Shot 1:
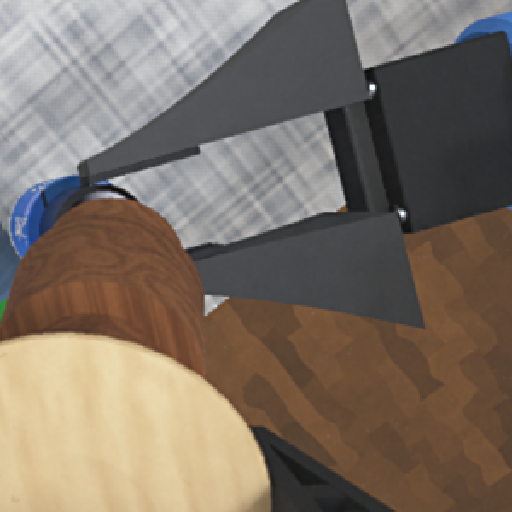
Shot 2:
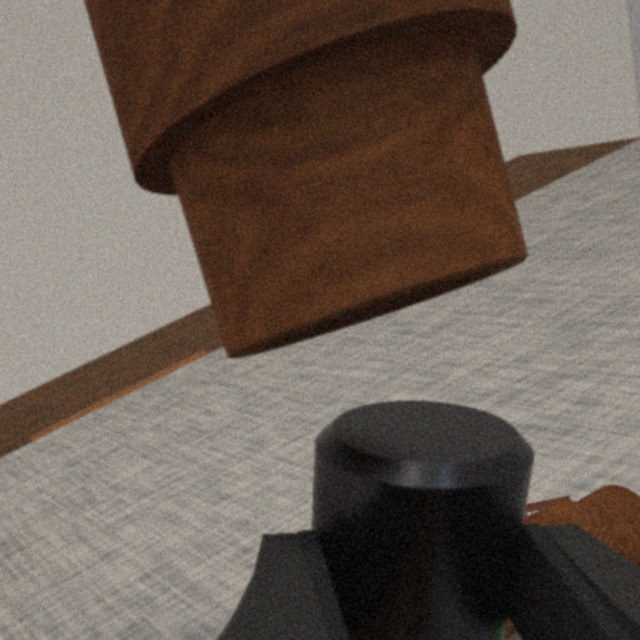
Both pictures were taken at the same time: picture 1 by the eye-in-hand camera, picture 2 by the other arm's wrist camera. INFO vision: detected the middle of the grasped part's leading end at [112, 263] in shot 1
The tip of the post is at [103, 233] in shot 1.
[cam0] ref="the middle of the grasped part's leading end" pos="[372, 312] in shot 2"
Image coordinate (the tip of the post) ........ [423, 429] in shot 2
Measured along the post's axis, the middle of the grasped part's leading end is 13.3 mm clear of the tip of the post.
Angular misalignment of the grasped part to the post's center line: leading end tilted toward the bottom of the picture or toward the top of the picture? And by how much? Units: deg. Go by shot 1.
up, 21°
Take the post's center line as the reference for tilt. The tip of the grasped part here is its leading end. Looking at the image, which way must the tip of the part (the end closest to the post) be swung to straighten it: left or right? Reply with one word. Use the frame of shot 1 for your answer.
left
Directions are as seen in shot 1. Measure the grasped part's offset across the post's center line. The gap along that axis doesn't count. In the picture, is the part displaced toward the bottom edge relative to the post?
Yes
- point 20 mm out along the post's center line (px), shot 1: [118, 235]
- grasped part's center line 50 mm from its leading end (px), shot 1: [96, 368]
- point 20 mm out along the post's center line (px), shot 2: [441, 251]
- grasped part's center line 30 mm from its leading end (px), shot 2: [295, 39]
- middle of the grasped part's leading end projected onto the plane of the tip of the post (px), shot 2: [364, 424]
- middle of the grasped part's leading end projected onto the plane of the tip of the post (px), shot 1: [102, 260]
